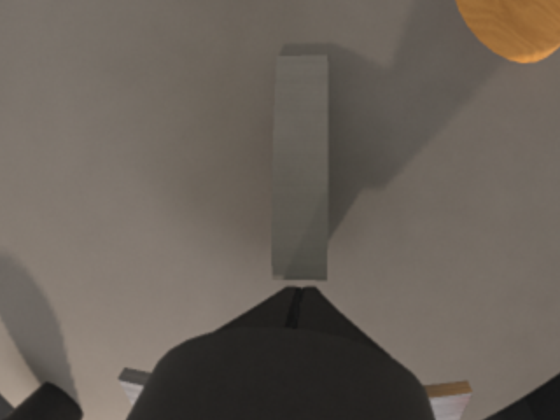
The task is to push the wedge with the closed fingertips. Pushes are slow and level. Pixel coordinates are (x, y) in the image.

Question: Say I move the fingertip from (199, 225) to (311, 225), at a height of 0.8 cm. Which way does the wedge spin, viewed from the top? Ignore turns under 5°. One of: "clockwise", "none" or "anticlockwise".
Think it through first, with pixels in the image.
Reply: In the image, it goes mostly right.
The center of mass is at (301, 186).
The push's line passes below the center of mass.
Pushing right, below the center of mass, turns it counterclockwise.
Answer: anticlockwise
